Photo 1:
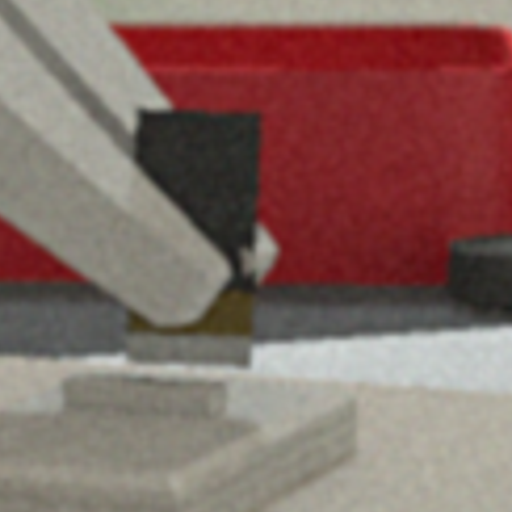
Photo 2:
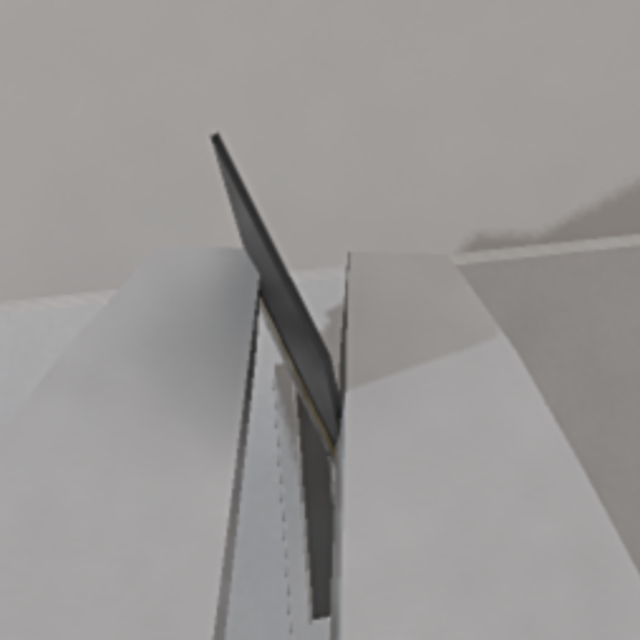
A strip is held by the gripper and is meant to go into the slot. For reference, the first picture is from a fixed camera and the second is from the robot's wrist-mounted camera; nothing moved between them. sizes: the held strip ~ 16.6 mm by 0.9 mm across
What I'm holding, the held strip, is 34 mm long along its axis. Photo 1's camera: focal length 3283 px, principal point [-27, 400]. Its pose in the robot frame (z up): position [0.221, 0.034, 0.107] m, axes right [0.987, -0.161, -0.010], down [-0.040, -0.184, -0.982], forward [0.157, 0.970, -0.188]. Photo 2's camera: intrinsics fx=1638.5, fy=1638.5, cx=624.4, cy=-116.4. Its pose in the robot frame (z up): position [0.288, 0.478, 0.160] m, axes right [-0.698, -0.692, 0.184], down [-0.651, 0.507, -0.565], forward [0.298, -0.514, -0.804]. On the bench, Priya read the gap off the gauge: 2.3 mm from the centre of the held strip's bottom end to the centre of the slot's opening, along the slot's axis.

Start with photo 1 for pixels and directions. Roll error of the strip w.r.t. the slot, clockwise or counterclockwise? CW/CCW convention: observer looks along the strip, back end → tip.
Counterclockwise
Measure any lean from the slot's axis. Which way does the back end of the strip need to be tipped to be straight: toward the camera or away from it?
The back end needs to be tipped toward the camera.
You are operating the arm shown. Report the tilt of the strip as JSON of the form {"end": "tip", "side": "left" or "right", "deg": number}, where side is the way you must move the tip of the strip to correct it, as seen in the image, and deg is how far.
{"end": "tip", "side": "right", "deg": 2}
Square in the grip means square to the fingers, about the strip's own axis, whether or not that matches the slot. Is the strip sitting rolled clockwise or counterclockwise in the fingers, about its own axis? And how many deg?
29° counterclockwise
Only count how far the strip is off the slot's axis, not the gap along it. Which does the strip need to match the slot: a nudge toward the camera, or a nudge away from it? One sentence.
It needs a nudge away from the camera.
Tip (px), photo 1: [188, 366]
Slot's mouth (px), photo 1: [144, 379]
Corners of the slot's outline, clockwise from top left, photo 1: [78, 376], [85, 373], [210, 383], [204, 386]
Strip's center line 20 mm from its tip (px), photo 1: [194, 214]
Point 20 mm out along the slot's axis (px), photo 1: [144, 230]
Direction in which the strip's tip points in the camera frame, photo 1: [-0.04, 0.99, 0.09]
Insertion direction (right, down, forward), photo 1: [0.01, 0.98, 0.19]
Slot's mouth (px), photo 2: [319, 493]
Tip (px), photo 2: [311, 404]
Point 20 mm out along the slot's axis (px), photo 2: [329, 414]
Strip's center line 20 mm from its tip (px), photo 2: [288, 318]
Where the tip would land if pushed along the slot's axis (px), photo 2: [310, 413]
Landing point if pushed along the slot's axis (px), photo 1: [188, 382]
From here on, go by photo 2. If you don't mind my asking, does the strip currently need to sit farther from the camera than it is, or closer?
closer
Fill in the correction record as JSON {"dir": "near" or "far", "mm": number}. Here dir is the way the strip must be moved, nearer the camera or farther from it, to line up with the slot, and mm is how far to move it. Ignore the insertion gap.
{"dir": "near", "mm": 6}
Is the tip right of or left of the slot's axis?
Left
